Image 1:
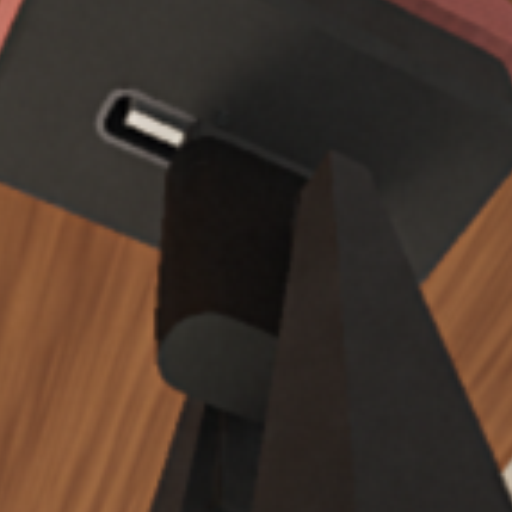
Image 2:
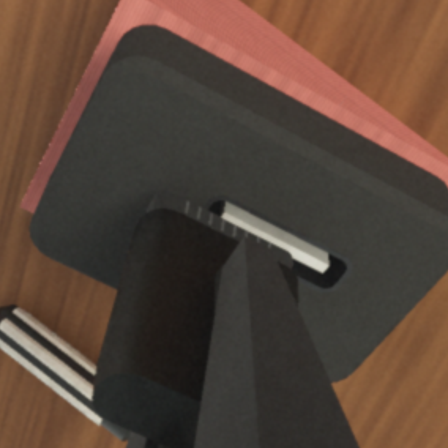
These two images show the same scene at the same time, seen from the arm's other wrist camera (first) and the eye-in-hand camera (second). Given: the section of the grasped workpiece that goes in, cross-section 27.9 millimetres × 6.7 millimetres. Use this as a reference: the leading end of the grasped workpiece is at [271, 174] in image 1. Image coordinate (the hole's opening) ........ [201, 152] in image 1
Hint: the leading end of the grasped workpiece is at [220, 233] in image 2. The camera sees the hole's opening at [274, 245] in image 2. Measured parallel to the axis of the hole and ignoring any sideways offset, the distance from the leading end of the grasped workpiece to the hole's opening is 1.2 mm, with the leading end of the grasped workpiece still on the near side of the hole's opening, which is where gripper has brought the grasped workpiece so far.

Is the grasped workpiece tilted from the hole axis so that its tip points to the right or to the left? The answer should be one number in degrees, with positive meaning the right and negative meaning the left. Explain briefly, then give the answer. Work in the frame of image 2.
Tip at [220, 233]
30 mm back along its center line: [203, 349]
If it were straight, that would be at [210, 340]
The difference has a component of 7.3 px to the left
At about 6.55 px/mm, that's 7.3 / 6.55 = 1.1 mm
Its tail end leans asin(1.1 / 30) = 2° that way, so its tip points to the right
Final answer: 2
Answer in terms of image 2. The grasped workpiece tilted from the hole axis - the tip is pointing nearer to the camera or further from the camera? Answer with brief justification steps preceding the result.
If it were straight, the grasped workpiece would be seen about 33° from end-on
It's seen about 37° from end-on
Its tail end leans 37 - 33 = 4° further from the camera, so its tip points nearer to the camera
Final answer: Nearer
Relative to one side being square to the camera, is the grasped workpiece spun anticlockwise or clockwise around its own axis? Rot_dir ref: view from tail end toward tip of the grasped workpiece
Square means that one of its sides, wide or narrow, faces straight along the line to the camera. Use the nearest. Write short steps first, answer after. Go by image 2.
Across its tip, its midline runs from [152, 199] to [286, 266]
Square to the camera, that would run from [144, 222] to [297, 244]
So it's rolled about 23° clockwise
Final answer: Clockwise
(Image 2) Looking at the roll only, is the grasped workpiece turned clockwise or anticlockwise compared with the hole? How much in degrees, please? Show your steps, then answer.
Across its tip, its midline runs from [152, 199] to [286, 266]
Matched to the hole, that would run from [152, 199] to [286, 266]
So it's rolled about 0°
Final answer: 0°
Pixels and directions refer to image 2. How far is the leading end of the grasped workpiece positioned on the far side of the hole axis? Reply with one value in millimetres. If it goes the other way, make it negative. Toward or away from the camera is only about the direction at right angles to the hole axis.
-3.1
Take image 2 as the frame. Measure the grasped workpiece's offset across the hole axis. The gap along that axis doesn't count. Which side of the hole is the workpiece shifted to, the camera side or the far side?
The camera side, 3.1 mm.
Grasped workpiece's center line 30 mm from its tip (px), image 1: [282, 301]
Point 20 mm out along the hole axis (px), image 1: [193, 236]
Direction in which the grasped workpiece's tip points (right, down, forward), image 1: [-0.01, -0.51, 0.86]
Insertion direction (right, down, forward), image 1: [0.03, -0.56, 0.83]
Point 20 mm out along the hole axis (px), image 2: [275, 313]
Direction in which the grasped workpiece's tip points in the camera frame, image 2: [0.14, -0.63, 0.76]
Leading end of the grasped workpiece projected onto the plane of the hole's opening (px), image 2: [220, 229]
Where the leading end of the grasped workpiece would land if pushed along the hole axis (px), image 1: [271, 170]
